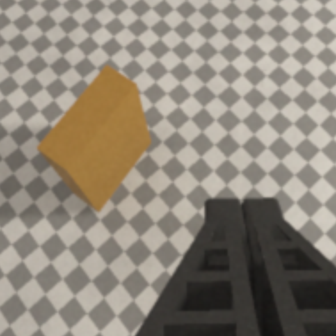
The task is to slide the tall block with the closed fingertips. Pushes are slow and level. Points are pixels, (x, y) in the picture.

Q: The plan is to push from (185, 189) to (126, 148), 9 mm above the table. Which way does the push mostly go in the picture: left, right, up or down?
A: left

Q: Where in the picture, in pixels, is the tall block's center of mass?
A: (102, 144)

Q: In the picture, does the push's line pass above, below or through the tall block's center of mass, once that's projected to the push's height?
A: Above it

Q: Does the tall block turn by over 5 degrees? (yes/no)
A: yes
